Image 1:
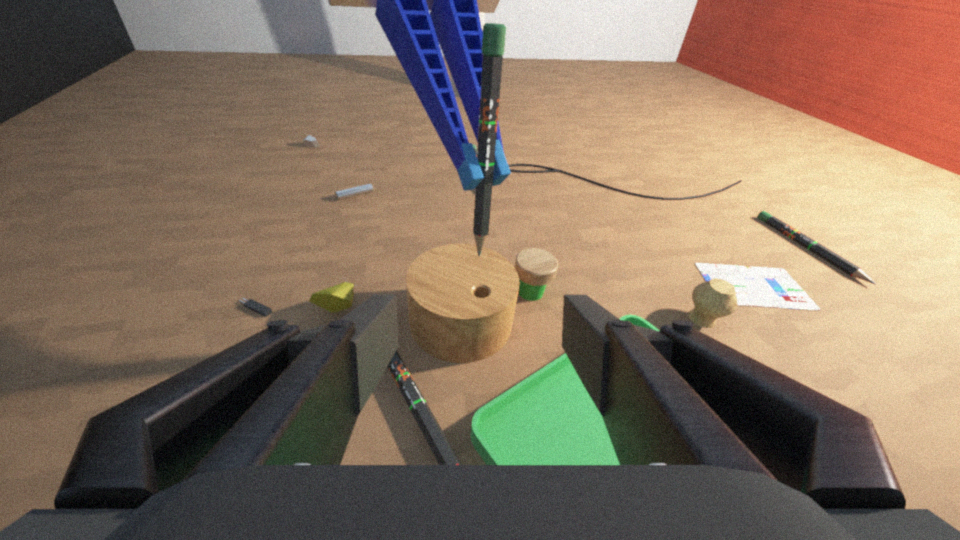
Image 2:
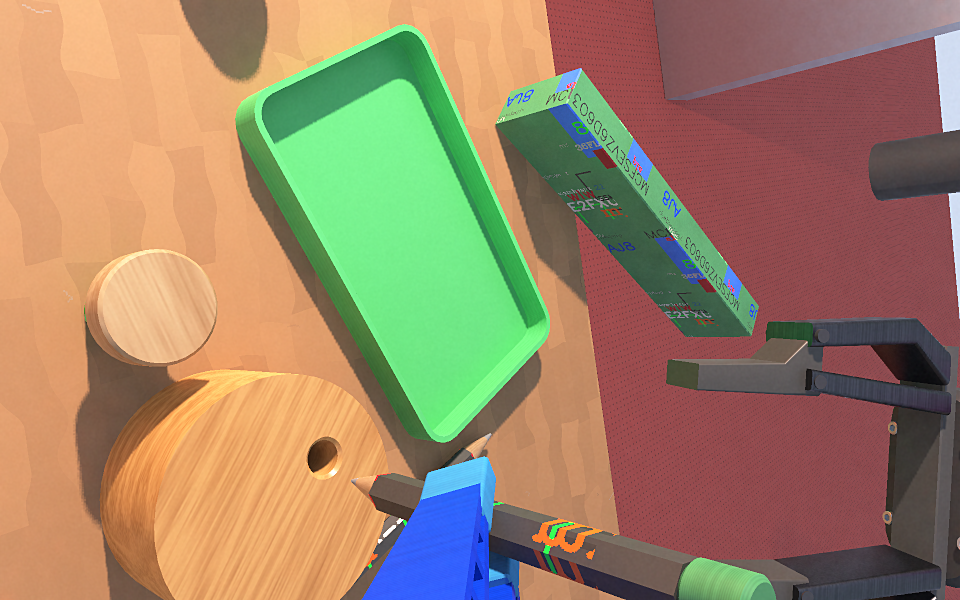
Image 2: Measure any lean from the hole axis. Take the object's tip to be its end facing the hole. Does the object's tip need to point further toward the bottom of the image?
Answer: Yes
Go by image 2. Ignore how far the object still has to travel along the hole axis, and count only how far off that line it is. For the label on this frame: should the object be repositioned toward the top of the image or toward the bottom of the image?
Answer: Top
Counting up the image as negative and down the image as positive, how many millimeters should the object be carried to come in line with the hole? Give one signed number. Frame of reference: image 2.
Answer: -4.5 mm
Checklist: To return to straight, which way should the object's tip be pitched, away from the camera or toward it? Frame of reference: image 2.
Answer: The tip should be pitched 4.1° toward the camera.
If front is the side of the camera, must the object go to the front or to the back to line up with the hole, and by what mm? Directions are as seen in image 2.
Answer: To the back, 5.0 mm.
